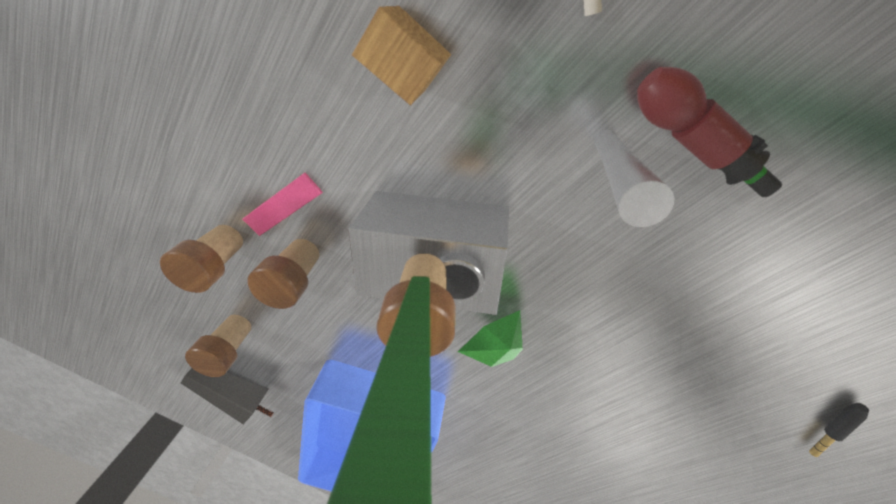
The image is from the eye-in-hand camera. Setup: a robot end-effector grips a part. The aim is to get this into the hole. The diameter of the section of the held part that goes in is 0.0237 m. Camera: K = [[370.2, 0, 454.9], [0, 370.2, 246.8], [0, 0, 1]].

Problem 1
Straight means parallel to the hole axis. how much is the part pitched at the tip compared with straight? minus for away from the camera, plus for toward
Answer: -4°
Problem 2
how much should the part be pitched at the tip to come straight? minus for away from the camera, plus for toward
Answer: +4°
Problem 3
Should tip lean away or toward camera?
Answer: toward
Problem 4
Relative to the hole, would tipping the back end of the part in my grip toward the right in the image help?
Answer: No
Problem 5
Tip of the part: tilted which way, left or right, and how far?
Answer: 6° to the left
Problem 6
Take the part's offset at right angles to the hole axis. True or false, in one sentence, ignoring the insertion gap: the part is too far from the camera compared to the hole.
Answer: False, it is not too far from the camera.
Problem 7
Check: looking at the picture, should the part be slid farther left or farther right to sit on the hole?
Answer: Farther right
